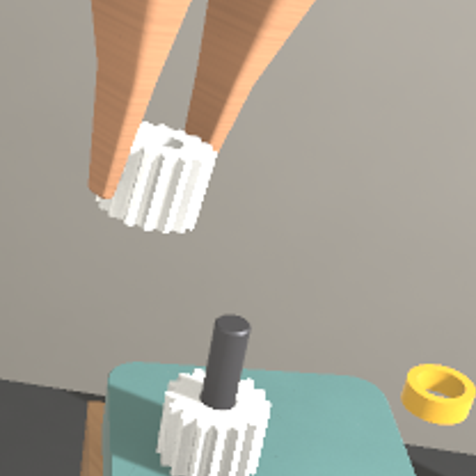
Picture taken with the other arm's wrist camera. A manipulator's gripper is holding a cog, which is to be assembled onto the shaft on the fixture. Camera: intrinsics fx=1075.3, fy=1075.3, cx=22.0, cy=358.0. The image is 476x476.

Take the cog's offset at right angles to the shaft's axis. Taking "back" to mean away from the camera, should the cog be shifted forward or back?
forward

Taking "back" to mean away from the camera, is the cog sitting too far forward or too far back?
too far back

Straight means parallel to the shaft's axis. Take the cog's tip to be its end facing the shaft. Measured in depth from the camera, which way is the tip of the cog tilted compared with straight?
Toward the camera

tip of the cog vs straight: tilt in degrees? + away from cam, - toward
-7°

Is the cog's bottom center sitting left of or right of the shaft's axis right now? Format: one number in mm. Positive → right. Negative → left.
-24.3

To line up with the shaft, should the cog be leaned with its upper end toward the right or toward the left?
Its upper end should be leaned toward the left.

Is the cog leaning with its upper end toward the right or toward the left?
Its upper end is leaning toward the right.

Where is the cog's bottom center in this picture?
(145, 210)

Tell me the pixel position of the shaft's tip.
(233, 323)

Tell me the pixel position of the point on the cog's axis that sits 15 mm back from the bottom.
(162, 152)

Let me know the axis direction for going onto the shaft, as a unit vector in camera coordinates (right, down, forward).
[-0.05, 0.81, 0.59]

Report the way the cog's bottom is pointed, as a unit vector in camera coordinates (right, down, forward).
[-0.21, 0.84, 0.49]

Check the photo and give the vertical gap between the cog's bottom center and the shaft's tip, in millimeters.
11.4 mm

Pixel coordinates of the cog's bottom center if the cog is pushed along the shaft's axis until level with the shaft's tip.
(139, 251)

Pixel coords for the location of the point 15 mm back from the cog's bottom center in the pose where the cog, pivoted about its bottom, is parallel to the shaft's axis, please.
(152, 154)

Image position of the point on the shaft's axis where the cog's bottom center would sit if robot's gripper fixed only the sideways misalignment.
(241, 280)
